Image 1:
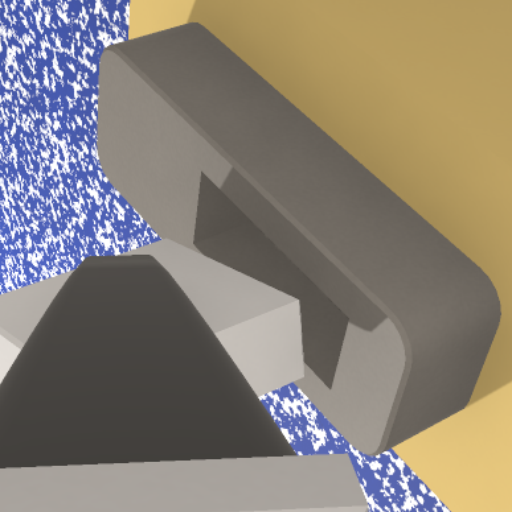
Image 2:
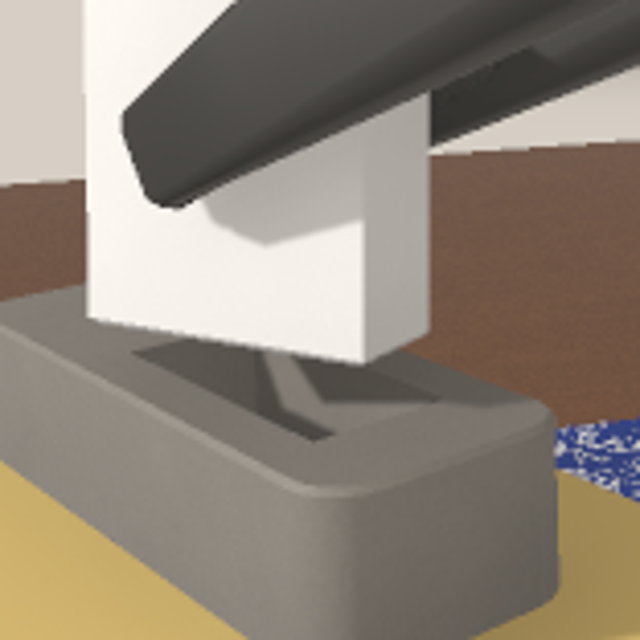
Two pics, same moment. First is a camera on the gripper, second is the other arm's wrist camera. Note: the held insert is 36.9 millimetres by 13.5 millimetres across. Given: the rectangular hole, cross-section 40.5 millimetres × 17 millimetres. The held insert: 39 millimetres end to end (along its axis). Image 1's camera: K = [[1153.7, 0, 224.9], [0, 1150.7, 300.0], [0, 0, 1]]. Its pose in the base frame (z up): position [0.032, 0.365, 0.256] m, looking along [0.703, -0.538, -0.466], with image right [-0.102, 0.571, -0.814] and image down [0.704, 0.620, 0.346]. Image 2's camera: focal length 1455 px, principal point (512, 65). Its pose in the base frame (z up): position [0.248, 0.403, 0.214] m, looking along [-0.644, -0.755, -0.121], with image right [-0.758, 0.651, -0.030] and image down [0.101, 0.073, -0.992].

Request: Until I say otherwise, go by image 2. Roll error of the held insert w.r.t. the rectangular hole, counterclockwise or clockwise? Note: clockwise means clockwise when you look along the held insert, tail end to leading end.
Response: counterclockwise

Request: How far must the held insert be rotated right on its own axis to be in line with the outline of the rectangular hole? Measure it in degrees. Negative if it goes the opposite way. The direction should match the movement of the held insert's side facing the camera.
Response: -22.6

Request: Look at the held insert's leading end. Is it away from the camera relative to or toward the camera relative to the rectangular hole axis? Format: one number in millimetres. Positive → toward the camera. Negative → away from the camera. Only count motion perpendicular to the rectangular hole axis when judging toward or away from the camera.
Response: 1.5

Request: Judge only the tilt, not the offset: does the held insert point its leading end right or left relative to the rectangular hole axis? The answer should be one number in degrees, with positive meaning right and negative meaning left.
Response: -2.5

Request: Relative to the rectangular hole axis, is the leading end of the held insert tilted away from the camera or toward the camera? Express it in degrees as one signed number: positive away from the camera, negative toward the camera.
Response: -1.4

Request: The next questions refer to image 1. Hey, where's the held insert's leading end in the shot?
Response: (234, 302)

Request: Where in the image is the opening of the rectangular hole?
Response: (264, 278)

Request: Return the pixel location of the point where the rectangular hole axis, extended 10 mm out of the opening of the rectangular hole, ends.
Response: (215, 298)

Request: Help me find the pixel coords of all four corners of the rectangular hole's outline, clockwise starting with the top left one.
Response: (201, 171), (349, 318), (330, 390), (193, 243)

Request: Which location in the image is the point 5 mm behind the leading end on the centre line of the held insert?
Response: (210, 311)

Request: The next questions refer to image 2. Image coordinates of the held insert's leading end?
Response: (256, 330)

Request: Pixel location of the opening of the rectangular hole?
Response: (278, 374)

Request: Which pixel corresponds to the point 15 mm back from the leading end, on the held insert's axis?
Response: (255, 199)

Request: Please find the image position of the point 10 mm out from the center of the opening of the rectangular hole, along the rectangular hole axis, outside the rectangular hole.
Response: (274, 290)

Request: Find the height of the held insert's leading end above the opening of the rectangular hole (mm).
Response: 5.9 mm

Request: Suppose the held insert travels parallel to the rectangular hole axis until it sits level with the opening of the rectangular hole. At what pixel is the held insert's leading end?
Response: (259, 380)

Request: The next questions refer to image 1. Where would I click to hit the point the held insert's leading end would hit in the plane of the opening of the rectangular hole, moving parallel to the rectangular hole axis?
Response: (263, 290)

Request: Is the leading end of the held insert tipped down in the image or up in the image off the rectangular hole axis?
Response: down
